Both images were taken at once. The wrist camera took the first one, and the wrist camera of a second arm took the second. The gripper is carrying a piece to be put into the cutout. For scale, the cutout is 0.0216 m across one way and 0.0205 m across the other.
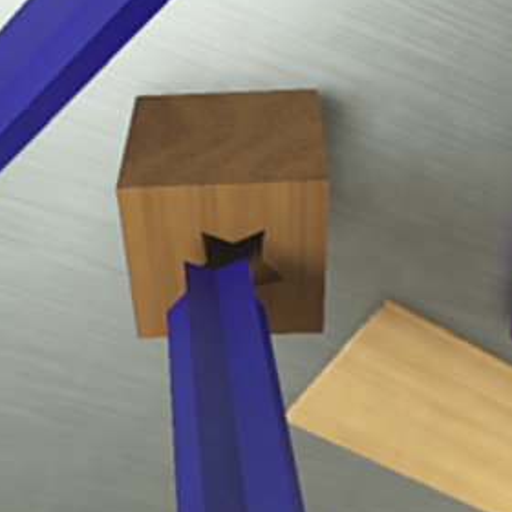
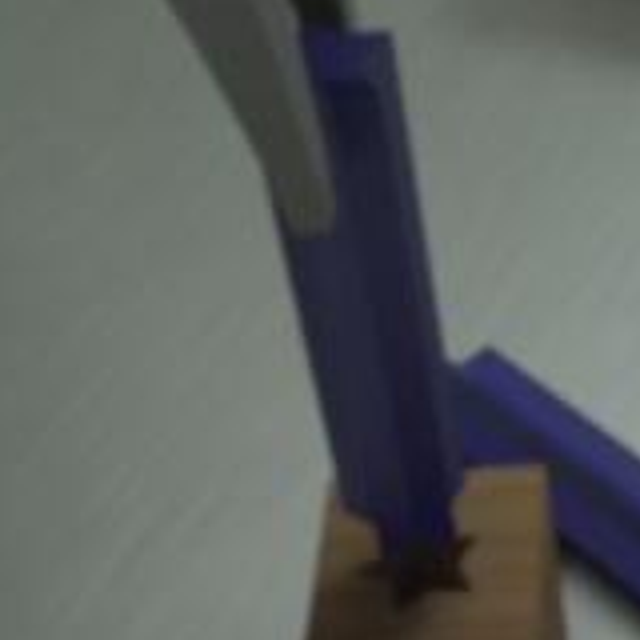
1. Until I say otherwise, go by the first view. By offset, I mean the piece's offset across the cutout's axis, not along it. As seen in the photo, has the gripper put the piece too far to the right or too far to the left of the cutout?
It has put it too far to the left.

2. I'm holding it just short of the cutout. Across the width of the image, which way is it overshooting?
To the left.

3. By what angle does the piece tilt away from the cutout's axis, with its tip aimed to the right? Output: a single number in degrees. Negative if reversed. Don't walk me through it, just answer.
-6

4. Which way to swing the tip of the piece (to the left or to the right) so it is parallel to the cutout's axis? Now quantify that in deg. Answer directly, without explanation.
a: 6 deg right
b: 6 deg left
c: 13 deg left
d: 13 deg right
a

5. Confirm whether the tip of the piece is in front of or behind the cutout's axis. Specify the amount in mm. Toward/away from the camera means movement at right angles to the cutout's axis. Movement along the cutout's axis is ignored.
1.5 mm behind

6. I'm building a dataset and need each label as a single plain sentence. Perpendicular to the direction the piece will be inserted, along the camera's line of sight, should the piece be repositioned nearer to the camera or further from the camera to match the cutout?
It should be repositioned nearer to the camera.

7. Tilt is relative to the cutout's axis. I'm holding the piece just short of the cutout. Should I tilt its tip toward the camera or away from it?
Toward the camera.

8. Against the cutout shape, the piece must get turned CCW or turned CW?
CCW

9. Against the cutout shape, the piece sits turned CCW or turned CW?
CW
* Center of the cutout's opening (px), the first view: (234, 268)
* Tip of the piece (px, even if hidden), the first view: (215, 293)
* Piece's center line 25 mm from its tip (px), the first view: (224, 367)
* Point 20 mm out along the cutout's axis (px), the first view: (233, 324)
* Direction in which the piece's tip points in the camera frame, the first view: [-0.08, -0.67, 0.73]
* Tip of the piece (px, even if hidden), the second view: (410, 516)
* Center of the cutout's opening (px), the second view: (422, 565)
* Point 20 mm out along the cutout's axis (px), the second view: (403, 476)
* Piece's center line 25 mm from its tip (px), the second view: (388, 410)
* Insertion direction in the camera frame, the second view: [0.15, 0.71, 0.69]
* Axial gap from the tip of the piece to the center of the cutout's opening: 7.4 mm
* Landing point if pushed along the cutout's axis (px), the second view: (416, 549)
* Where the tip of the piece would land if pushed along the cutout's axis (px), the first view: (216, 273)
